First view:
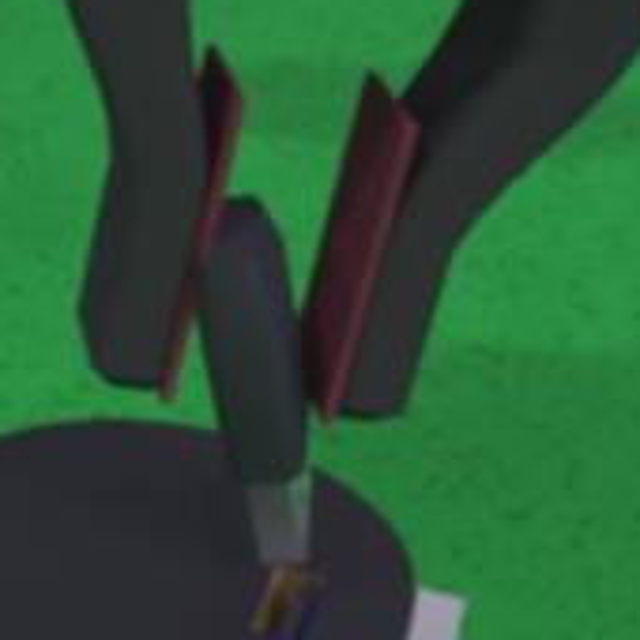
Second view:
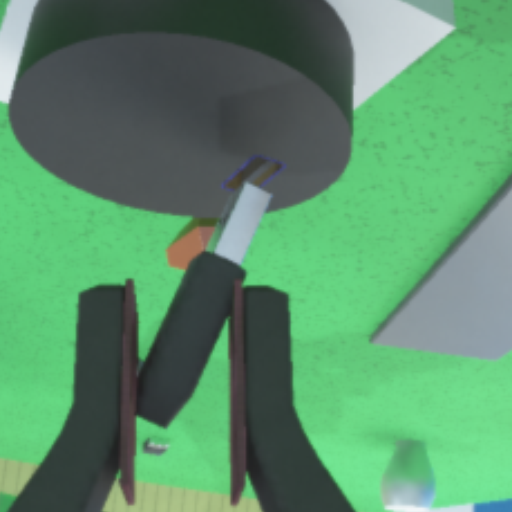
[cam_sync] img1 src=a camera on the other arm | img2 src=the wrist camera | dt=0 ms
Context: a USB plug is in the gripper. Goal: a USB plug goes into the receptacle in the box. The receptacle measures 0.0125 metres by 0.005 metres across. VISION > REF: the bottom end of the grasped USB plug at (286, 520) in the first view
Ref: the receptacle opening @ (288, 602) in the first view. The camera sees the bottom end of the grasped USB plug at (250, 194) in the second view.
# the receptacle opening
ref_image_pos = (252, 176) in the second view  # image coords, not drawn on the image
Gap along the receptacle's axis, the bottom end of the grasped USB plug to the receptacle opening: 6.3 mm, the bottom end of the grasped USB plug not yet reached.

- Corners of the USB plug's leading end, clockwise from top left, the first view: (266, 478), (310, 475), (306, 563), (261, 566)
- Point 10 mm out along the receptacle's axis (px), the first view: (303, 518)
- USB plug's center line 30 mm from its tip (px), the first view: (243, 294)
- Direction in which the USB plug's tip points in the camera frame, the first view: [0.22, 0.69, 0.69]
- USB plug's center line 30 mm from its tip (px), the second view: (169, 374)
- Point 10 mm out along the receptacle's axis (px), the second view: (247, 231)
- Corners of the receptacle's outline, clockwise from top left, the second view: (222, 186), (256, 155), (284, 164), (248, 194)
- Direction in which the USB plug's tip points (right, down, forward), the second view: [0.41, -0.91, 0.05]
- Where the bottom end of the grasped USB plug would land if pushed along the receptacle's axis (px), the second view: (253, 159)
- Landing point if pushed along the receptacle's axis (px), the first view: (277, 571)
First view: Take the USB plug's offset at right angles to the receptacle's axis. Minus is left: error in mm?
-1.7 mm
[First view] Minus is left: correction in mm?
1.7 mm
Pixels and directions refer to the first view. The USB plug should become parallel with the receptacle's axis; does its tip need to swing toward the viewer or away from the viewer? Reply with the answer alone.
Toward
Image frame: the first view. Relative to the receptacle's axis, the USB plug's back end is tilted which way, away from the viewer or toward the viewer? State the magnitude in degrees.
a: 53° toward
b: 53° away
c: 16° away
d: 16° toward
d
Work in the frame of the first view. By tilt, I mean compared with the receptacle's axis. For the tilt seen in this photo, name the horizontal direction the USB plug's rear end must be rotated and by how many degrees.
Right, 14°
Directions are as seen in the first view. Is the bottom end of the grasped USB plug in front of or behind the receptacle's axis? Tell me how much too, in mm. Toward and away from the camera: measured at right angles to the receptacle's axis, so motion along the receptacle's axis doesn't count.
Behind, 5.1 mm
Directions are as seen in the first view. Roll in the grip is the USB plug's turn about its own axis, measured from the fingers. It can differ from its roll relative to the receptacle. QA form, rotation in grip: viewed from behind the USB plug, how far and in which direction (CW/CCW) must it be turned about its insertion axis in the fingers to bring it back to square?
9° CCW
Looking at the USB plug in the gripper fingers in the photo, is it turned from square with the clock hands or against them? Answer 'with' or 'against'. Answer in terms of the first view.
with
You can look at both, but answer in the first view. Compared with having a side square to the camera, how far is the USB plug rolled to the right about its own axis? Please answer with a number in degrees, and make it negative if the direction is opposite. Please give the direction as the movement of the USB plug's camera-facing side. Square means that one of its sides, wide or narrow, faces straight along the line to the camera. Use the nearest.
-10
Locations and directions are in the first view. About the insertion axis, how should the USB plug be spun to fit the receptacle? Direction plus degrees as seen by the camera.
CW 11°
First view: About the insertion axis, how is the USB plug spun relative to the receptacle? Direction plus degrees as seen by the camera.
CCW 11°
